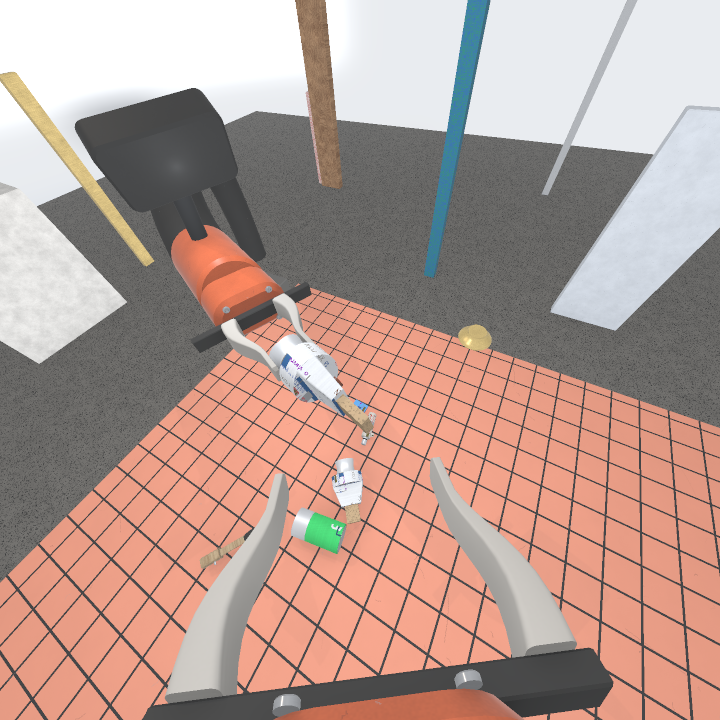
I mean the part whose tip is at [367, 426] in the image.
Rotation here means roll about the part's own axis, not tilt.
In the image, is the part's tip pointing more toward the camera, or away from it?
toward
